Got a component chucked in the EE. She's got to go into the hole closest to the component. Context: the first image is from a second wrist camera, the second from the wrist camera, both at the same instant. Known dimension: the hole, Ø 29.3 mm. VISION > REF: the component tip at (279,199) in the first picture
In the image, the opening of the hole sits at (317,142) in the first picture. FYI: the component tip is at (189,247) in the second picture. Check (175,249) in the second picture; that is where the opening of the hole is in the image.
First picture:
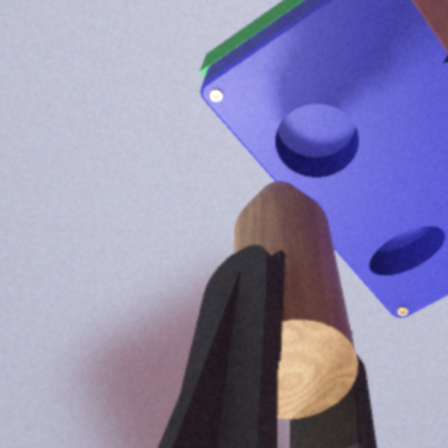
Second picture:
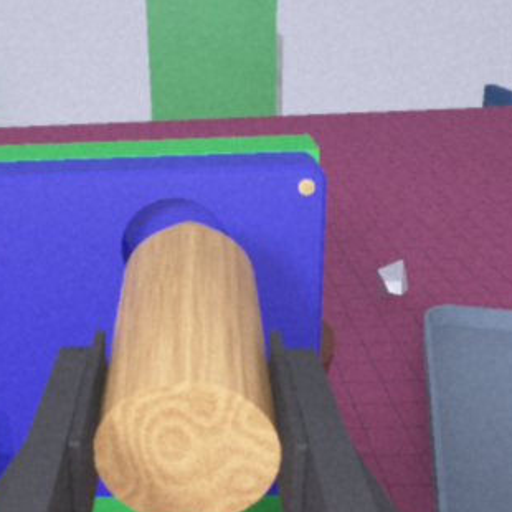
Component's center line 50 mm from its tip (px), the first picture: (289,320)
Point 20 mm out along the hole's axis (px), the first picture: (318,174)
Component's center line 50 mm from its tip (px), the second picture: (187,391)
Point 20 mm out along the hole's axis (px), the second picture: (173,280)
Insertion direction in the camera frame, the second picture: [0.03, -0.35, 0.94]
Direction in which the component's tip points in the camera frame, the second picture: [0.04, -0.44, 0.90]
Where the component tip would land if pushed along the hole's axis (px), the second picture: (189,206)
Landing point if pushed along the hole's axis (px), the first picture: (282,151)

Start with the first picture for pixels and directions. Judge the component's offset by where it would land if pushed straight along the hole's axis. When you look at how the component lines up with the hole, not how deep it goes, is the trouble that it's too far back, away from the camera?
Yes

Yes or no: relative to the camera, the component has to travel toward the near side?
Yes

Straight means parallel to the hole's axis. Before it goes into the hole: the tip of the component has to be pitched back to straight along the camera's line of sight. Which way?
Toward the lens

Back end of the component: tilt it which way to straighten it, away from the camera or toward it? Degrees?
Away from the camera, 3°

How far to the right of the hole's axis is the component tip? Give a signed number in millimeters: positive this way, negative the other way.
-12.1

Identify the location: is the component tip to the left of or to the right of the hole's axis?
Left

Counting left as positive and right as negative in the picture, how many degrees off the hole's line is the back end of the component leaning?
-5°

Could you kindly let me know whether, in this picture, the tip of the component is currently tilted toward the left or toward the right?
The tip is tilted toward the left.
